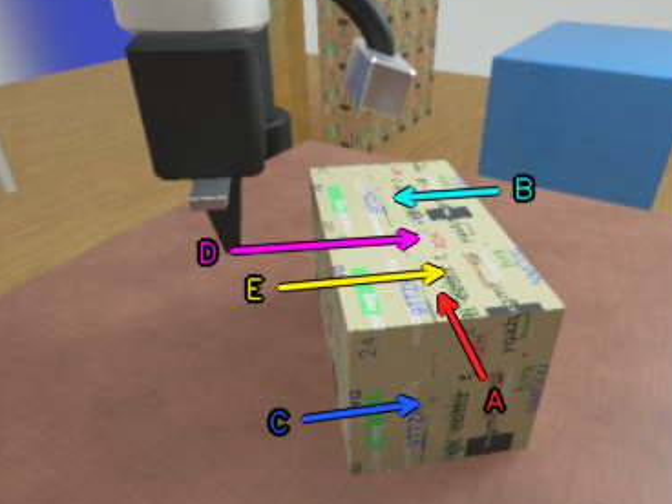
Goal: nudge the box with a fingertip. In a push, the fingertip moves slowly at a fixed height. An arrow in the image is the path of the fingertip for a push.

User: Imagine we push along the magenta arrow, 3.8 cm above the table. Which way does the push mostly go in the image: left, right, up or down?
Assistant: right

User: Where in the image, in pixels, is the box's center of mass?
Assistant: (406, 292)

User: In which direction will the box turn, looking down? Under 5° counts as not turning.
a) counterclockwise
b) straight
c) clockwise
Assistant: c
